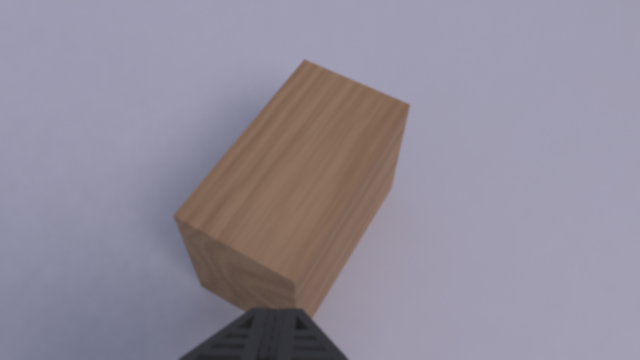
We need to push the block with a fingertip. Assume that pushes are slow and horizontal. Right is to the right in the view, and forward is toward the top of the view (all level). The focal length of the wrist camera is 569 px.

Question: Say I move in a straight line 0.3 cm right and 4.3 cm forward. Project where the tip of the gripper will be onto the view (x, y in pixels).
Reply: [293, 188]

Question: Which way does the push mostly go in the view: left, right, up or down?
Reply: up

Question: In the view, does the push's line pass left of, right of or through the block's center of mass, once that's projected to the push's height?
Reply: Through it

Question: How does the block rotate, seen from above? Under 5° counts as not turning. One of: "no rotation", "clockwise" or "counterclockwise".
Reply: no rotation
